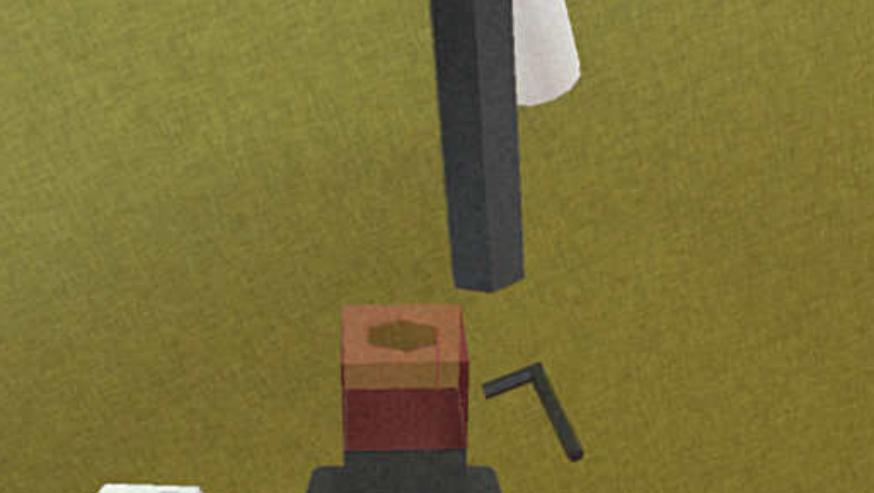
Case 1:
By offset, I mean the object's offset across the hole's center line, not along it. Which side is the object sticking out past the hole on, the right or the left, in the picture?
right
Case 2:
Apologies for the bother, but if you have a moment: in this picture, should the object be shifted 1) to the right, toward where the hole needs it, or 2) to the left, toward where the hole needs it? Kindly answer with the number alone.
2
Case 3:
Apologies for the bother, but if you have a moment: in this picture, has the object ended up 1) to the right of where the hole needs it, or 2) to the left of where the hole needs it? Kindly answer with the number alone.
1
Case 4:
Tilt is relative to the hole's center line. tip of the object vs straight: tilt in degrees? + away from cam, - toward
+5°
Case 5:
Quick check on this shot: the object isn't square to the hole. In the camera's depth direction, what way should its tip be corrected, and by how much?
Toward the camera, 5°
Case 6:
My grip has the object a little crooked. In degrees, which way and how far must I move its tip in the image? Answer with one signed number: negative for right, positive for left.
5°
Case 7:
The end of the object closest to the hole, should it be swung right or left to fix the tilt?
It should be swung left.
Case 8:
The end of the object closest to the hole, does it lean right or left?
It leans right.
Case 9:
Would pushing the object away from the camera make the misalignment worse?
No
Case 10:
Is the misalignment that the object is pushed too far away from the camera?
No
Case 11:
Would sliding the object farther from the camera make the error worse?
No
